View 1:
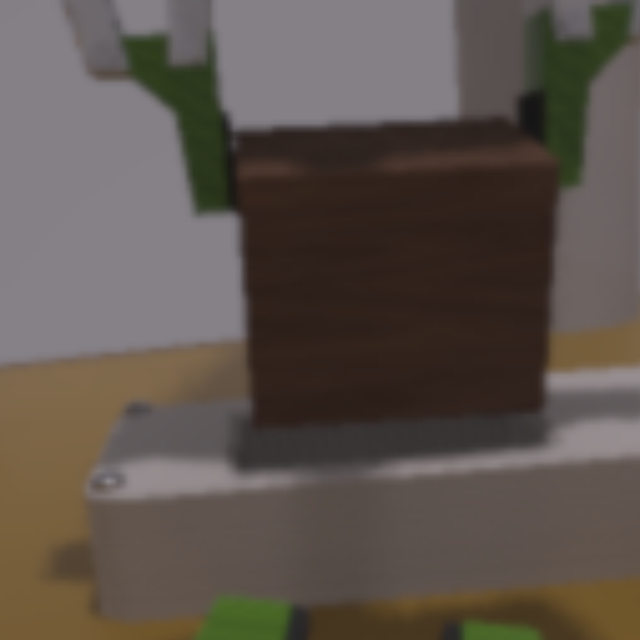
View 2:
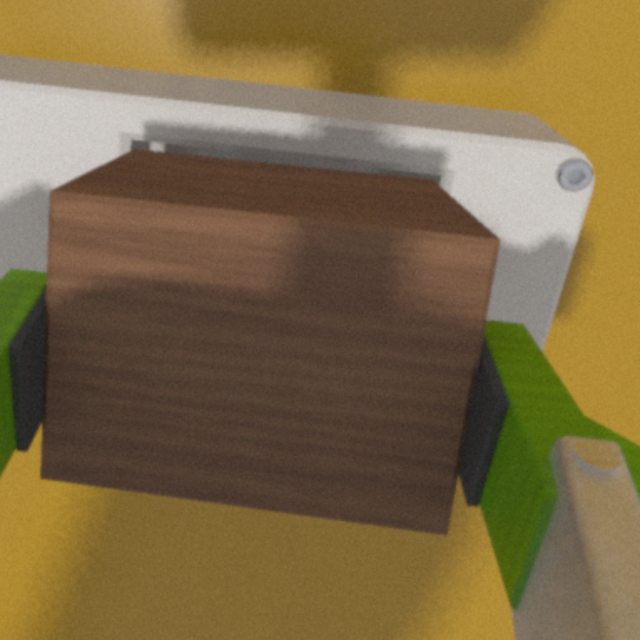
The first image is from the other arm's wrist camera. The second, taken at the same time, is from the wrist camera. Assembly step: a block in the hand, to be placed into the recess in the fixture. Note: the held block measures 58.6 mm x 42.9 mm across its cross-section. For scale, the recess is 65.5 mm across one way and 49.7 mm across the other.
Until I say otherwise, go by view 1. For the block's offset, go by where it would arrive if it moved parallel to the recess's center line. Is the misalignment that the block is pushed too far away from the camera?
No
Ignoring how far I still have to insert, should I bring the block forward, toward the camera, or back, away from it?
I should bring it back.
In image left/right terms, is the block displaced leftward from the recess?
No
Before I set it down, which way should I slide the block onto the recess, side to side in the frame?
Left
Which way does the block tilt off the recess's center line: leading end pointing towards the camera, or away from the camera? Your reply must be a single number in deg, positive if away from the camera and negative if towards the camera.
10
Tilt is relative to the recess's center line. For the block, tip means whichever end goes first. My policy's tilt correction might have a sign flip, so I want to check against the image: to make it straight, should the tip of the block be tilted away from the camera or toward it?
The tip should be tilted toward the camera.
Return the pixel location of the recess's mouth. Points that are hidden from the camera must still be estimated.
(384, 425)
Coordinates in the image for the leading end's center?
(386, 382)
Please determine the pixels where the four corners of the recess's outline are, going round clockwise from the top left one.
(238, 411), (507, 389), (557, 442), (235, 469)
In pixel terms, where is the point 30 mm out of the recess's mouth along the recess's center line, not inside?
(376, 290)
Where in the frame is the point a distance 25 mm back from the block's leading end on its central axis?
(385, 268)
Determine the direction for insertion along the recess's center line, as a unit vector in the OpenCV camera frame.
[0.07, 0.95, 0.30]
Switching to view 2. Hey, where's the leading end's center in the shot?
(270, 267)
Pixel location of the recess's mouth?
(271, 267)
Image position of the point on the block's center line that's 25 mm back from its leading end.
(263, 308)
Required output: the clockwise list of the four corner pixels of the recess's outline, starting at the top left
(128, 142), (443, 178), (398, 379), (121, 344)
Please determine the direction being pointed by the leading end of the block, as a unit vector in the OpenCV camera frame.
[0.10, -0.22, 0.97]
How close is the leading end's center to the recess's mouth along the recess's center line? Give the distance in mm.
11.0 mm
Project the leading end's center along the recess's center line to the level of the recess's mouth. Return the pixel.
(272, 245)
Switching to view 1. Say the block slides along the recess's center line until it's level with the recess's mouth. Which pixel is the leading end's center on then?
(388, 431)
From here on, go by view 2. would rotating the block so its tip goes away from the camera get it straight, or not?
no
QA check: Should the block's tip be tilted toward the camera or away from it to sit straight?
The tip should be tilted 10° toward the camera.
